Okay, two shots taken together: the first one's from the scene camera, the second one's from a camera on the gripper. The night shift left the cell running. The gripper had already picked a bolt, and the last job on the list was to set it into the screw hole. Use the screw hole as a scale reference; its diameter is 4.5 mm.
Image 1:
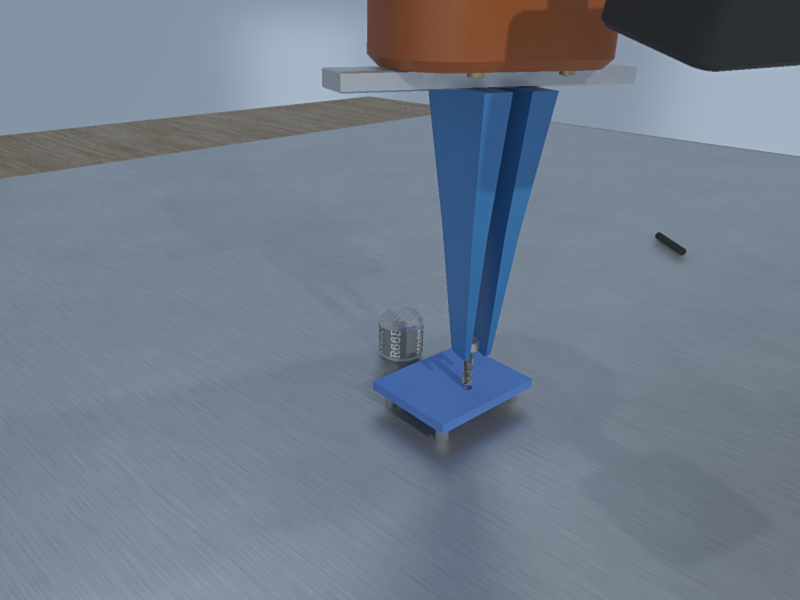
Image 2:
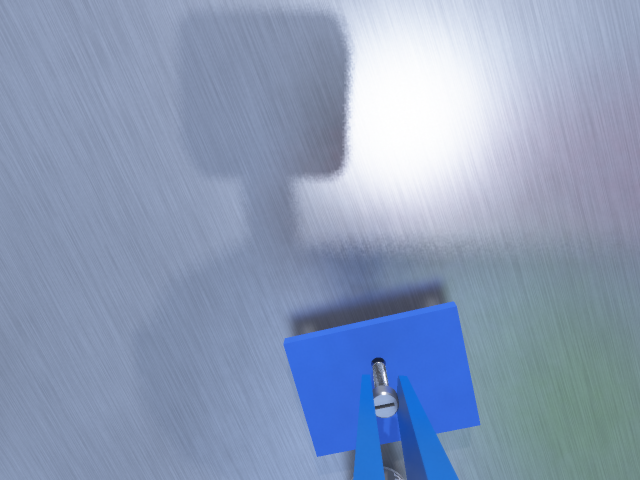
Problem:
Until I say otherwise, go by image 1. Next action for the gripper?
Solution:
It's lined up and straight, so guide it straight in.
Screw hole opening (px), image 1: (466, 387)
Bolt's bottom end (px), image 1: (466, 382)
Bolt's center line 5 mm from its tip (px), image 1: (467, 372)
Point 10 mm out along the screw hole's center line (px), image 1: (467, 365)
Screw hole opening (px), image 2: (378, 364)
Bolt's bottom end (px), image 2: (378, 367)
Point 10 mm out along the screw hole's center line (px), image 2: (381, 382)
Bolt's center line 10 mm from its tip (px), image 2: (381, 386)
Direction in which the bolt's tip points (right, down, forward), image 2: [0.03, -0.25, 0.97]
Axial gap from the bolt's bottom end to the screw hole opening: 2.0 mm
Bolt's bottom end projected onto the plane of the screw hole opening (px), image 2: (378, 364)
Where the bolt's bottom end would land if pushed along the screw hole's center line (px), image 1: (466, 387)
